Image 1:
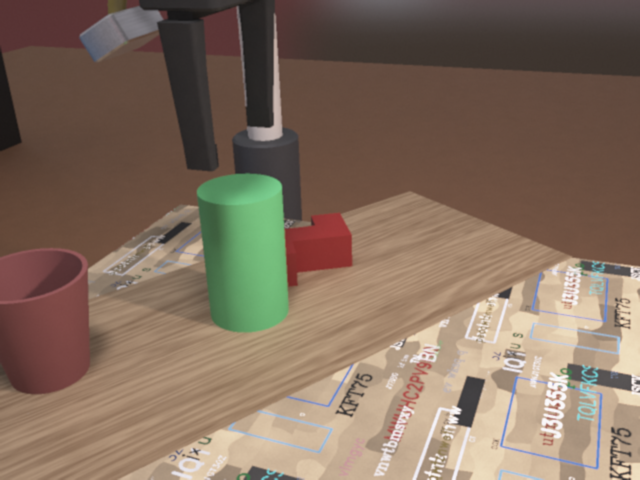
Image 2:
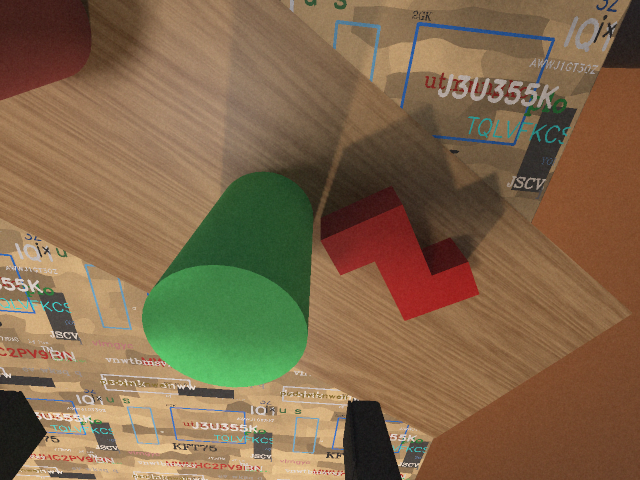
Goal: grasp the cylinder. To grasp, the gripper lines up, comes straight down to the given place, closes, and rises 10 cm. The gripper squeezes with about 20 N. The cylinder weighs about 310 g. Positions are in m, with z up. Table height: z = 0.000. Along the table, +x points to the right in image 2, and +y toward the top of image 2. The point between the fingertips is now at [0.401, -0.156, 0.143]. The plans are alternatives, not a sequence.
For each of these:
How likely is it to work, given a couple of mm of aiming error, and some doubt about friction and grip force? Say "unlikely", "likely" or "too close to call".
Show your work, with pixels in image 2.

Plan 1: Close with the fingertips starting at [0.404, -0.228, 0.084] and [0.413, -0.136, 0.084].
Open fingertips: [257, 395] and [258, 256]
Their height above the table: 0.084 m
Way in: a finger hits the cylinder at [220, 287].
Answer: unlikely

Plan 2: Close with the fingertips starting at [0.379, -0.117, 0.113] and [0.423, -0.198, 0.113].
Open fingertips: [134, 251] and [284, 409]
Their height above the table: 0.113 m
Way in: clear.
Between the pads: nothing. They close 0.004 m short of it.
Answer: unlikely

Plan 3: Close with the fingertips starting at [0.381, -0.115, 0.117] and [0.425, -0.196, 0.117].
Open fingertips: [130, 253] and [286, 416]
Their height above the table: 0.117 m
Way in: clear.
Between the pads: nothing. They close 0.009 m short of it.
Answer: unlikely
